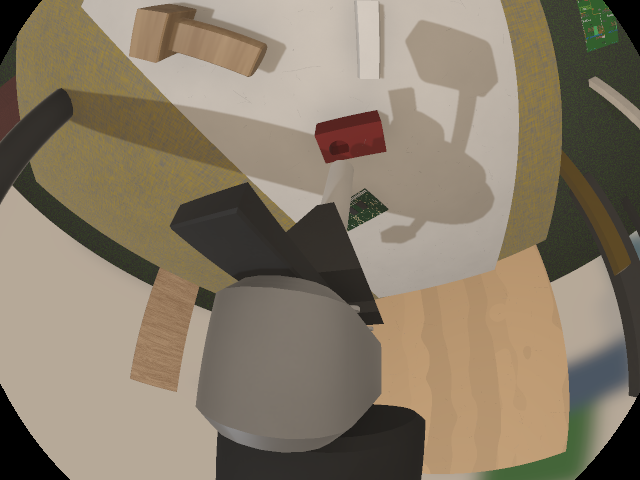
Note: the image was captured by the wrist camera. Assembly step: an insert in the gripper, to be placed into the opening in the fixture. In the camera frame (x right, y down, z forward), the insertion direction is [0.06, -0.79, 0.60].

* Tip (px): [341, 169]
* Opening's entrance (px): [339, 149]
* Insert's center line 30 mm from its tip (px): [336, 200]
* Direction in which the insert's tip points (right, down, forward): [0.17, -0.74, 0.65]
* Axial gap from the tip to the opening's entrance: 33 mm
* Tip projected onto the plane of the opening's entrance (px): [341, 143]
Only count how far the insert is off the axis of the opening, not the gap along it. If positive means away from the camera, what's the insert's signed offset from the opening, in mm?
-5 mm
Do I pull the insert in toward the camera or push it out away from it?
Push it out away from the camera, 5 mm.
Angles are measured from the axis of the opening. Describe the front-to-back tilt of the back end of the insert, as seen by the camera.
Leaning toward the camera
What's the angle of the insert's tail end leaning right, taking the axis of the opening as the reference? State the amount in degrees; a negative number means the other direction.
-6
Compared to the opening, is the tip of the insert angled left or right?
Right.
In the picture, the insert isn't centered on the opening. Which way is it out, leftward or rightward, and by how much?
Rightward, 2 mm
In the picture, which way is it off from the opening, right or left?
right
